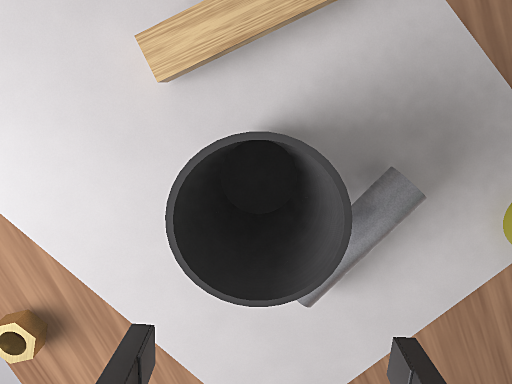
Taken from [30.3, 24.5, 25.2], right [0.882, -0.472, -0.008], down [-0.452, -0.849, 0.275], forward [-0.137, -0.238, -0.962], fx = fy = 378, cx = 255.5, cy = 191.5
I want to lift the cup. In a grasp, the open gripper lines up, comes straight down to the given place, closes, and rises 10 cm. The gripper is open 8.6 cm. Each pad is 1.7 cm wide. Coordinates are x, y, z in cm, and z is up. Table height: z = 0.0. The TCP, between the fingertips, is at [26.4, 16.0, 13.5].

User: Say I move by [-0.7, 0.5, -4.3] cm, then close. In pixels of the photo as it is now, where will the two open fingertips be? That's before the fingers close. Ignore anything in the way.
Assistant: [161, 280] and [341, 290]

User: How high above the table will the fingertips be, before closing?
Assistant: 9.2 cm

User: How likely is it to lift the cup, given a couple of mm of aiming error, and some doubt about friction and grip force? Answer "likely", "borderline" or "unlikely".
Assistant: borderline

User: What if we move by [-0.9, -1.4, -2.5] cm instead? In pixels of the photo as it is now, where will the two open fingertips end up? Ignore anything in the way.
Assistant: [168, 339] and [363, 348]
